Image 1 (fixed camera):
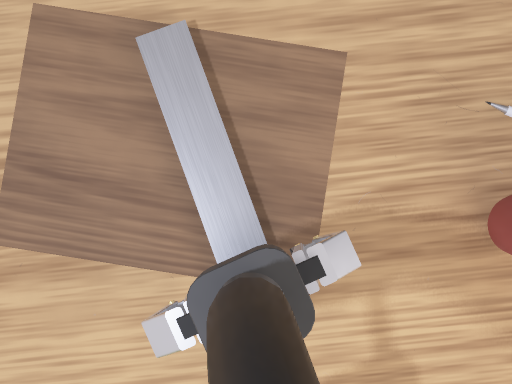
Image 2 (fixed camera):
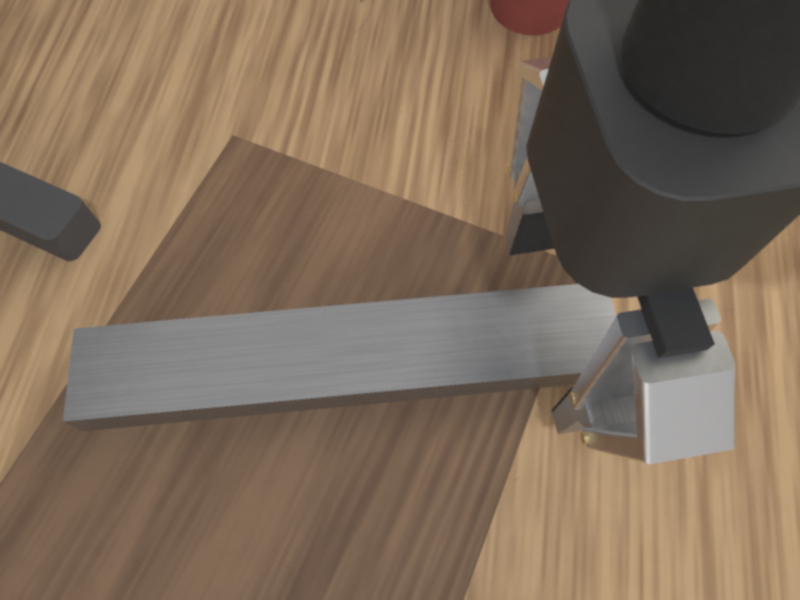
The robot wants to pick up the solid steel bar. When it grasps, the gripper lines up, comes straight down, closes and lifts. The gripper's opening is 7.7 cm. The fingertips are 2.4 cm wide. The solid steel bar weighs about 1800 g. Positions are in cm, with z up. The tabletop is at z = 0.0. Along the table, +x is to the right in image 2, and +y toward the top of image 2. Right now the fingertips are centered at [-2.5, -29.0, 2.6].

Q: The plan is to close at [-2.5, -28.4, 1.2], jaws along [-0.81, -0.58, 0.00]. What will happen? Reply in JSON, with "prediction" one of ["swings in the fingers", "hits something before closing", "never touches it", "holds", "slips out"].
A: {"prediction": "hits something before closing"}
